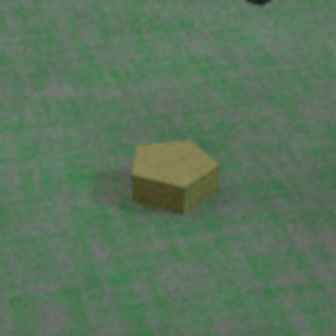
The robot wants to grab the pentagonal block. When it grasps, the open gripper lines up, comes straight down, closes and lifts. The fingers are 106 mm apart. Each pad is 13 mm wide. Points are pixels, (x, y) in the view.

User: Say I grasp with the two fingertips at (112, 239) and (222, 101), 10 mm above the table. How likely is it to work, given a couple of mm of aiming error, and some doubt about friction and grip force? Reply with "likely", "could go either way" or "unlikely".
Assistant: could go either way
